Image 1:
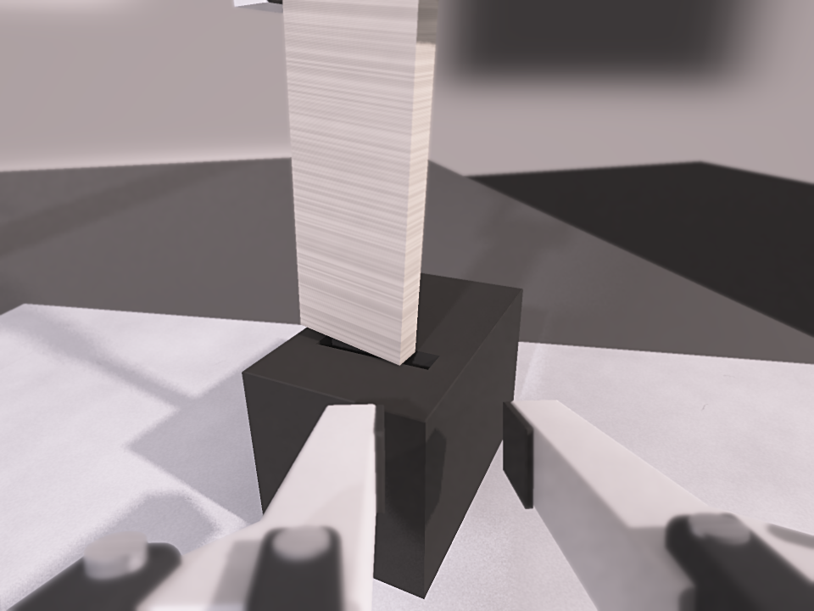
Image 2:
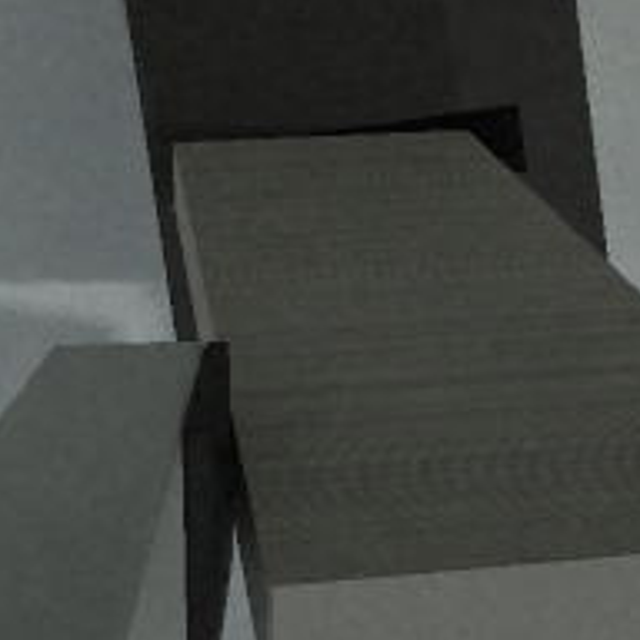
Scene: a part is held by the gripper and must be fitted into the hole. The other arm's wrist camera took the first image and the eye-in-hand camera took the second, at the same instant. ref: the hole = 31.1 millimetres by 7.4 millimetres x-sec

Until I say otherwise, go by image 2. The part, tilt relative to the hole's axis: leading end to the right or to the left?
Left
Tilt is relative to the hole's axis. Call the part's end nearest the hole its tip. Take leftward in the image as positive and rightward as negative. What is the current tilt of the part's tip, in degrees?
6°
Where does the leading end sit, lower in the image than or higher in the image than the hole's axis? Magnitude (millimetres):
0.6 mm lower
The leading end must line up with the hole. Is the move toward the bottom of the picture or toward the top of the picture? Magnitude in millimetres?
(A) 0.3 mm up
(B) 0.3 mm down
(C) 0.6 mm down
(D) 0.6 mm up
D
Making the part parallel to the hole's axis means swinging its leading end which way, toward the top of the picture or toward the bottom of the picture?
Down
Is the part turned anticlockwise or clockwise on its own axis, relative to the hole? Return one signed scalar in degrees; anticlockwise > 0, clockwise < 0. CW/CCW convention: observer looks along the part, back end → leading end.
-7
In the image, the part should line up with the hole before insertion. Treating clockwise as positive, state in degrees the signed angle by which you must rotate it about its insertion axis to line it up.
-7°
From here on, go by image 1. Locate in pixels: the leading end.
(356, 338)
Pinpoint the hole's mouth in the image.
(376, 349)
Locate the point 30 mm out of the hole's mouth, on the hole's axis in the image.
(372, 233)
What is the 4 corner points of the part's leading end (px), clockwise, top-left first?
(300, 325), (318, 314), (415, 352), (399, 366)
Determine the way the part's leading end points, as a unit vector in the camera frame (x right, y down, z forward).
[-0.05, 0.87, 0.49]
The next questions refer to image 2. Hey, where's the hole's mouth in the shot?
(377, 158)
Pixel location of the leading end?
(322, 168)
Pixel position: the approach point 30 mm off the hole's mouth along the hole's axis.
(398, 216)
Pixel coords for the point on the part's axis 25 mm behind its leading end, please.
(359, 230)
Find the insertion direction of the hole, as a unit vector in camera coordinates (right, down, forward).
[-0.07, -0.09, 0.99]
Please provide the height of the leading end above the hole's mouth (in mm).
1.8
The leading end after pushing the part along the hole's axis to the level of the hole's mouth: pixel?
(321, 165)
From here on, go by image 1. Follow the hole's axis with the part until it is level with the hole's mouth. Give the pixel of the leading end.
(356, 344)
